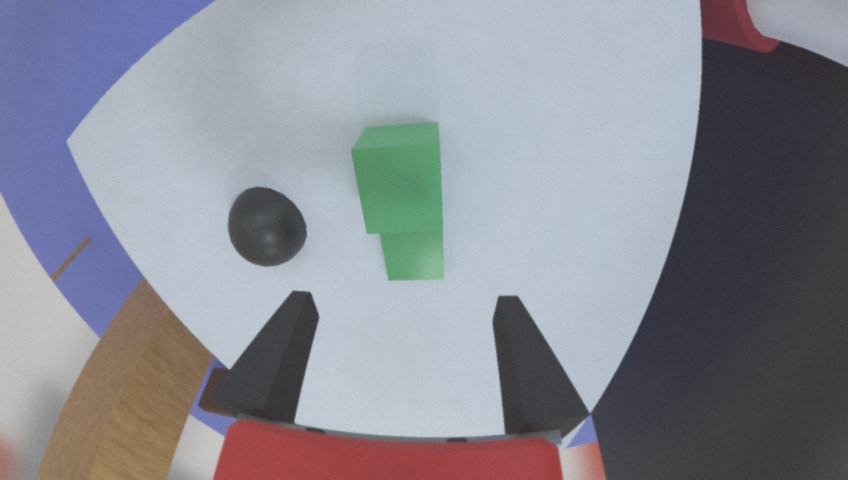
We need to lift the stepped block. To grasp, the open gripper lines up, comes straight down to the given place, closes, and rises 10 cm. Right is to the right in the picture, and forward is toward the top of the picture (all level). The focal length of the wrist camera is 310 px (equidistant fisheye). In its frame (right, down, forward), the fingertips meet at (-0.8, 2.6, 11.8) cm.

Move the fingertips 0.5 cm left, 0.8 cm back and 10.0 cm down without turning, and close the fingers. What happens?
It's held firmly, and lifts cleanly.
